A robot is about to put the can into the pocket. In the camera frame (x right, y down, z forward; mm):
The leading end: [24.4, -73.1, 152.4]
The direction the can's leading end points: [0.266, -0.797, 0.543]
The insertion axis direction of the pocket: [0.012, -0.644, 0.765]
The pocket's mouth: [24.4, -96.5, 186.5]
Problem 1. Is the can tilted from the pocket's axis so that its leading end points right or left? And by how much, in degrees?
15° right
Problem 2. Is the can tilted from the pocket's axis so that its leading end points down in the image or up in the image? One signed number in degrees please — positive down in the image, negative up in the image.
-15
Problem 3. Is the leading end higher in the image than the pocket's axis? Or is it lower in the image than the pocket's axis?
higher
